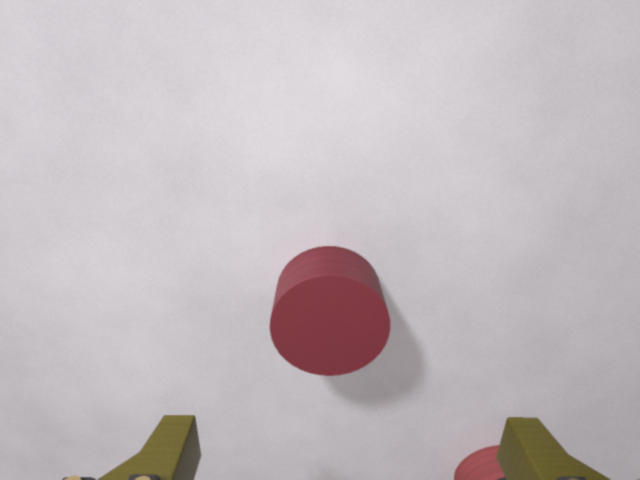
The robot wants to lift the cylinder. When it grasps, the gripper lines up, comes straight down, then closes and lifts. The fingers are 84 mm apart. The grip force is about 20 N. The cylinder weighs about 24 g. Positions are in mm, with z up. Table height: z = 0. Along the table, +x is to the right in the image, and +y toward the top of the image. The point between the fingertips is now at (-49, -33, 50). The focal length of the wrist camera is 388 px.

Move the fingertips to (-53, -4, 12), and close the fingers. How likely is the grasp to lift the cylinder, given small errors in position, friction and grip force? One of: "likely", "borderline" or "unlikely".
likely

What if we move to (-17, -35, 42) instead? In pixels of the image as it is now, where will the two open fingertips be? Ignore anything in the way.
(315, 417) and (596, 419)

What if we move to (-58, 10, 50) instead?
(134, 302) and (495, 305)
